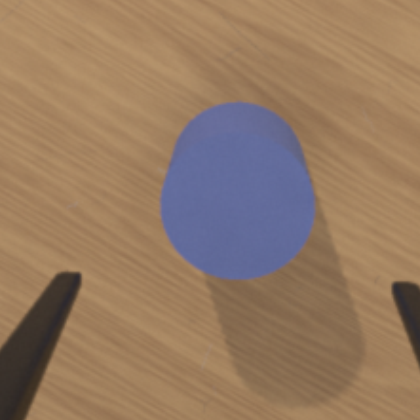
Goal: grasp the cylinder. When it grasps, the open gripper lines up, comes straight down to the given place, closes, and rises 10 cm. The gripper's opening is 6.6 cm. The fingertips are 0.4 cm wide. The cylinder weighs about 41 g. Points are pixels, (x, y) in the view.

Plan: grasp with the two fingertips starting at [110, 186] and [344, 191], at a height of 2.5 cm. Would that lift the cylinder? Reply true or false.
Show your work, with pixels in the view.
Way in: clear.
The fingers overlap it by 0.8 cm from their tips.
Width at the pads: 4.1 cm
Once gripped, the pads press on it about 5° from head-on.
Weight: about 41 g
Center of mass: [237, 185], 0.2 cm horizontally from the middle of where it's gripped
The pads can hold that.
Answer: true
